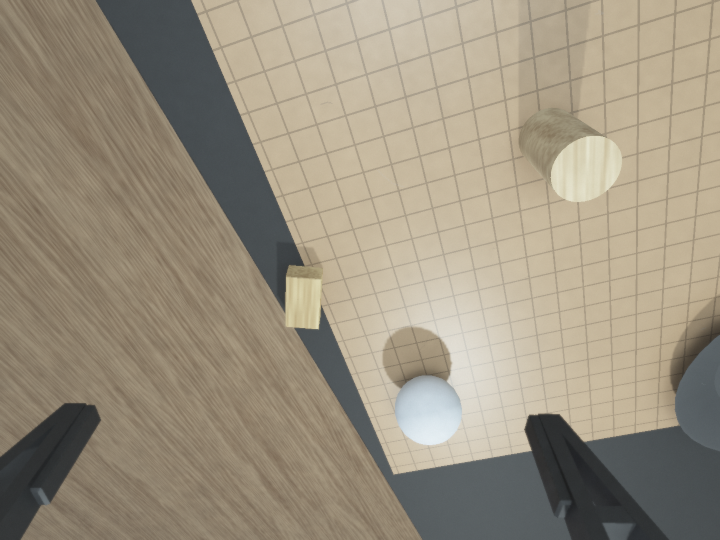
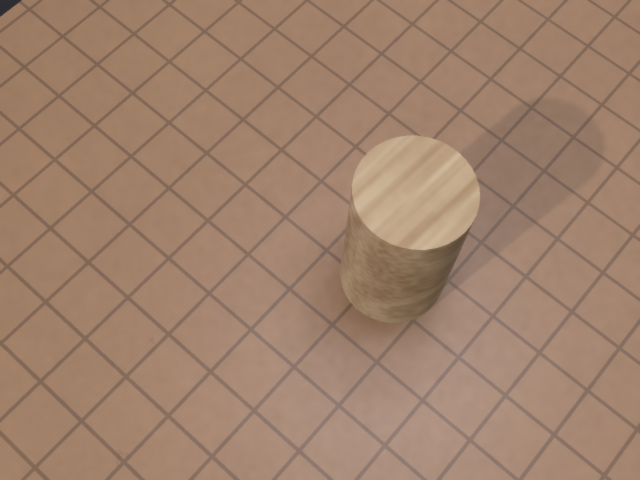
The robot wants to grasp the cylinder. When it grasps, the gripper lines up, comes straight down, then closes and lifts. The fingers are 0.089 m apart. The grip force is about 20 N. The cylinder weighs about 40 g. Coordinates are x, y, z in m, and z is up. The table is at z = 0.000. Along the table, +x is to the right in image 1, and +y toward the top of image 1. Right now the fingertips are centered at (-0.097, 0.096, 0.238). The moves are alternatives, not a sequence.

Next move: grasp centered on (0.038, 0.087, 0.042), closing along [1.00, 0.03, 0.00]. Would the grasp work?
Yes

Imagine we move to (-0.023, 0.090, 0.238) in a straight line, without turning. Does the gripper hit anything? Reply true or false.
false

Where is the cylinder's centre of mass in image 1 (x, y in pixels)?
(564, 151)
